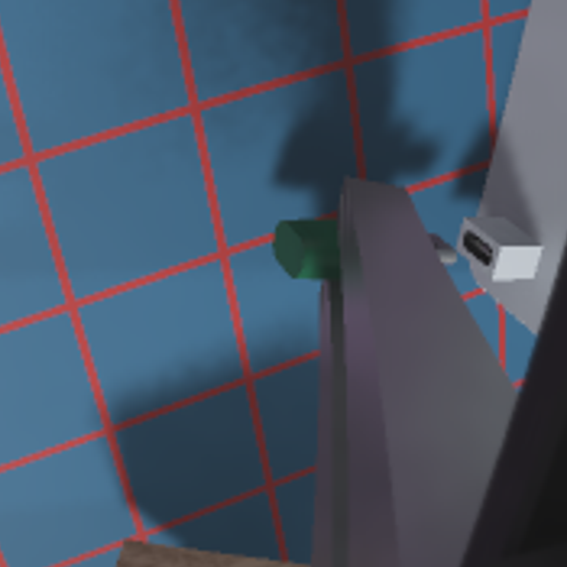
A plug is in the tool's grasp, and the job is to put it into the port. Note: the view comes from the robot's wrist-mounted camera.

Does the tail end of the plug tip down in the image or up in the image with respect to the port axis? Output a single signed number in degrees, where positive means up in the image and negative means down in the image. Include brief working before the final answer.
Tip at (445, 248)
20 mm back along its center line: (341, 248)
If it were straight, that would be at (341, 248)
The difference has a component of 0.4 px down in the image
At about 6.24 px/mm, that's 0.4 / 6.24 = 0.1 mm
Its tail end leans asin(0.1 / 20) = 0° that way
Final answer: 0

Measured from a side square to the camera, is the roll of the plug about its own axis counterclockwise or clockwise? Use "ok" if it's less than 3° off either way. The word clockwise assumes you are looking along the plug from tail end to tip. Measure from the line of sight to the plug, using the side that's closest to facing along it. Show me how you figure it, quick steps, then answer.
Across its tip, its midline runs from (443, 255) to (446, 241)
Square to the camera, that would run from (445, 255) to (445, 241)
So it's rolled about 25° clockwise
Final answer: Clockwise

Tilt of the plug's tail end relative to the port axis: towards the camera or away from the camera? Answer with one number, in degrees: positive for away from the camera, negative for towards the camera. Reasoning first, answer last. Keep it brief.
Tip at (445, 248)
20 mm back along its center line: (341, 248)
If it were straight, that would be at (341, 248)
The difference has a component of 0.0 px towards the camera
At about 3.0 px/mm, that's 0.0 / 3.0 = 0.0 mm
Its tail end leans asin(0.0 / 20) = 0° that way
Final answer: 0

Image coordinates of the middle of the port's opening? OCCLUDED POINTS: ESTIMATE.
(477, 247)

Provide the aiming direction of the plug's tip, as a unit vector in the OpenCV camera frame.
[0.91, -0.01, 0.41]

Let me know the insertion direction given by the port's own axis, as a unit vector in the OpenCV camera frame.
[0.91, -0.01, 0.41]

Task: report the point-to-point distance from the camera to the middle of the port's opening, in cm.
19.0 cm

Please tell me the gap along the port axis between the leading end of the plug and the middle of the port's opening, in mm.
6.9

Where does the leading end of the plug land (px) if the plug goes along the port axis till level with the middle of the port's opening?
(477, 248)

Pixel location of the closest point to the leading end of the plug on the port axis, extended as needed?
(444, 247)
